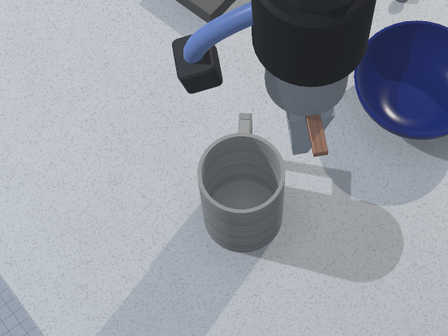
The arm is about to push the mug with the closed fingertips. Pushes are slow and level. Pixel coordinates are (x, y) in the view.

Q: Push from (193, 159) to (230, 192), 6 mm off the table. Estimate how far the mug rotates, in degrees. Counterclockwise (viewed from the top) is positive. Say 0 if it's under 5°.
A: 0
